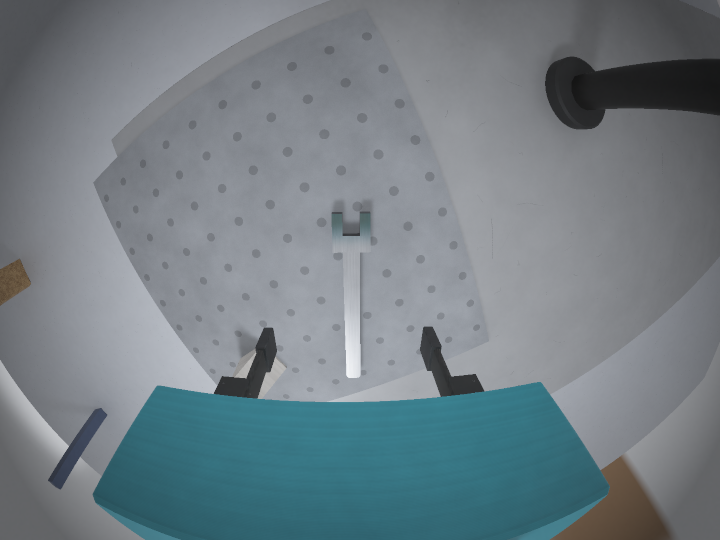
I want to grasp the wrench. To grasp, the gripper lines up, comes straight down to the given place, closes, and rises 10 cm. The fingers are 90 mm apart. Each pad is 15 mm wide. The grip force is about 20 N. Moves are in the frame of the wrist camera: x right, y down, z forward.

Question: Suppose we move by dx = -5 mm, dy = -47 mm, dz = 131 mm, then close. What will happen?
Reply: It's held firmly, and lifts cleanly.

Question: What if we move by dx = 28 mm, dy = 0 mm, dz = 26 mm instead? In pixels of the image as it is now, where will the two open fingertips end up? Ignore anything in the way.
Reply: (325, 332) and (451, 328)

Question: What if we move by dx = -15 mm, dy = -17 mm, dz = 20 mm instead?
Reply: (261, 307) and (393, 307)

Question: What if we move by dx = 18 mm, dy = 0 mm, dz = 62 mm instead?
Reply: (317, 322) and (426, 320)

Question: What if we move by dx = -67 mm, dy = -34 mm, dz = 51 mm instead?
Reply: (216, 280) and (322, 280)
